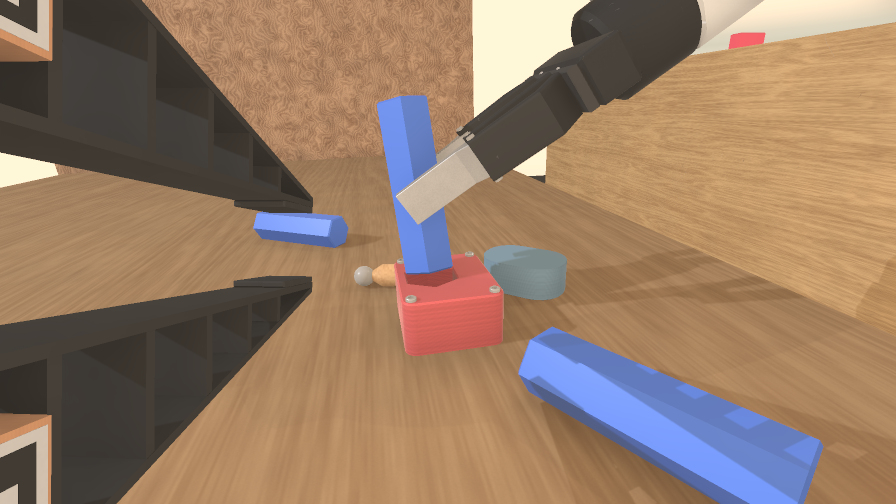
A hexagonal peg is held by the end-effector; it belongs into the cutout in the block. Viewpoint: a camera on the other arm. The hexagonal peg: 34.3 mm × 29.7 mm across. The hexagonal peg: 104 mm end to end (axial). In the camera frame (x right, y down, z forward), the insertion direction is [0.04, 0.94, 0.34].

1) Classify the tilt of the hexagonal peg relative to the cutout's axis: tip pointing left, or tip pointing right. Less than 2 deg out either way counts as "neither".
Right

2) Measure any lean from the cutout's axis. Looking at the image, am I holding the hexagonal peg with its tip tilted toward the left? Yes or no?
No

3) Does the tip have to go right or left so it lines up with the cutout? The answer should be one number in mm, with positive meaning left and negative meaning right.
0

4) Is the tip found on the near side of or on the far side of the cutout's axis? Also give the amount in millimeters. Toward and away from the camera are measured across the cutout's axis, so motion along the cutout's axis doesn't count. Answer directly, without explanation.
3 mm to the far side

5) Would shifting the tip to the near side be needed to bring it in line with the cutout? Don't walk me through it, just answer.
Yes

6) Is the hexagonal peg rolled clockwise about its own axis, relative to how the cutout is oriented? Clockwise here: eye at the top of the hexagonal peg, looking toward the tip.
Yes

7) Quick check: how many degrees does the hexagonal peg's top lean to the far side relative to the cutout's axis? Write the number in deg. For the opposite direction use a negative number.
10.8

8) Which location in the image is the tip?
(429, 268)

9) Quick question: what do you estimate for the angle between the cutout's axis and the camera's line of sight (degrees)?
67.2

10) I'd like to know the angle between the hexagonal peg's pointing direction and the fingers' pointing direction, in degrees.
62.7

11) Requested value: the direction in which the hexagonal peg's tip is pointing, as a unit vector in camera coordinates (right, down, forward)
[0.15, 0.98, 0.16]

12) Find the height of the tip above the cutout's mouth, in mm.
3

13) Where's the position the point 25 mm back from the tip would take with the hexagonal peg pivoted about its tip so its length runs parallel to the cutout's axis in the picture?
(427, 231)

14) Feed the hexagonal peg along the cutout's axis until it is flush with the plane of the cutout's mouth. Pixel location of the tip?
(430, 273)
